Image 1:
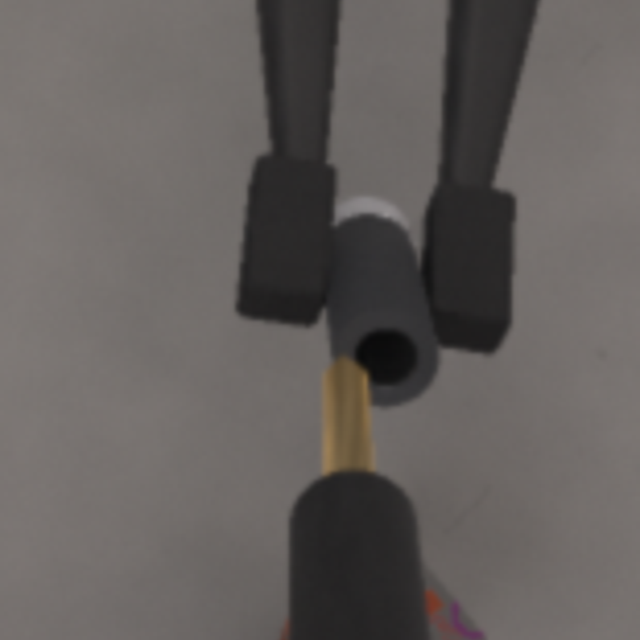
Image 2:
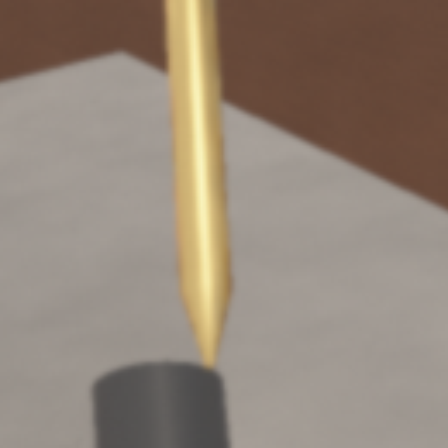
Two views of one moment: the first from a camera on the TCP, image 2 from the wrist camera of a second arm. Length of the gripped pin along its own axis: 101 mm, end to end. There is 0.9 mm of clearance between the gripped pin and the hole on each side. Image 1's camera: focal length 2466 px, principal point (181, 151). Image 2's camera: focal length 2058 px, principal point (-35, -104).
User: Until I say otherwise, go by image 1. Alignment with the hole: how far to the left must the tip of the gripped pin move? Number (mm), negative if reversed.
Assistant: -4.1

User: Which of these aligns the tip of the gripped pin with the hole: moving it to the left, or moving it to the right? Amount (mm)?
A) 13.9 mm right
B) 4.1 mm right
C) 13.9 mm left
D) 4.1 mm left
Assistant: B

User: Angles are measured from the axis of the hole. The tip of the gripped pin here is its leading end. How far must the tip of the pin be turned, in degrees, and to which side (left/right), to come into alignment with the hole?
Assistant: 2 degrees, left

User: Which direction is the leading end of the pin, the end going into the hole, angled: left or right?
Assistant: right

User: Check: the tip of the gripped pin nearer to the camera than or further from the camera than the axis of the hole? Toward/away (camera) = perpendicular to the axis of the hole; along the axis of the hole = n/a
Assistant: Nearer

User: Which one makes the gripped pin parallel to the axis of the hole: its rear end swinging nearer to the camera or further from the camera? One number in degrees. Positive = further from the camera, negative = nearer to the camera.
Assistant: 3

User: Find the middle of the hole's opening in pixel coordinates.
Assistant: (385, 358)

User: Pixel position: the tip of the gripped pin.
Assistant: (343, 357)

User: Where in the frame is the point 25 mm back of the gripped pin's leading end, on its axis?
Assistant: (349, 457)

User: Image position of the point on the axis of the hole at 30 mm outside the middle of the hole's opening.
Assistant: (410, 494)

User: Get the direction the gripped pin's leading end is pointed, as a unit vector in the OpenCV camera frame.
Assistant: [0.04, -0.28, 0.96]

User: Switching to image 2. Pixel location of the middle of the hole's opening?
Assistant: (157, 386)

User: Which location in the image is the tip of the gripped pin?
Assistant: (209, 368)

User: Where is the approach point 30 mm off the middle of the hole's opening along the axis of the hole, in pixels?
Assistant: (130, 67)

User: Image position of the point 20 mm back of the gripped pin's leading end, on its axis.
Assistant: (198, 146)

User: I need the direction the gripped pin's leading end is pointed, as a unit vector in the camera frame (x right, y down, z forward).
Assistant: [-0.01, 0.84, -0.54]

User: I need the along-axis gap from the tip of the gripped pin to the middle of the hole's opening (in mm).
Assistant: 1.2

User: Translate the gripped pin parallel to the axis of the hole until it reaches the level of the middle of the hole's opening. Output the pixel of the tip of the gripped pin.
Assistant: (211, 383)

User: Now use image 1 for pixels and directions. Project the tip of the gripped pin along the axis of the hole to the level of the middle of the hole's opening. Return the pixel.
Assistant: (342, 352)
